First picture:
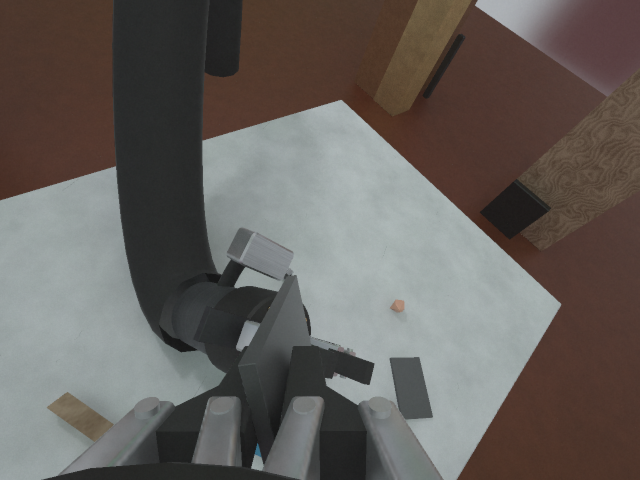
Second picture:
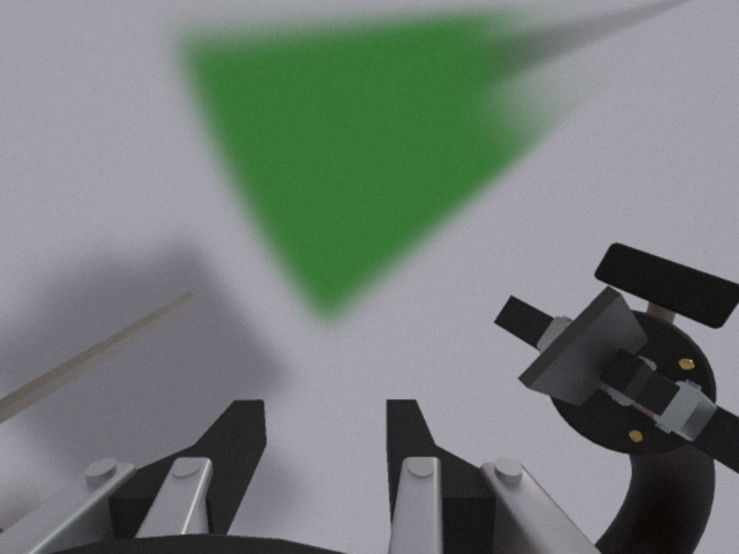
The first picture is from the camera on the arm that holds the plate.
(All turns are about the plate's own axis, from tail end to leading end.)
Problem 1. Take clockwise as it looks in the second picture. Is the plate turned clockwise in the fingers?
Yes
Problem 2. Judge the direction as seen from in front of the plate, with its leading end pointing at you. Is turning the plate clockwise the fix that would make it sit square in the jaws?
No
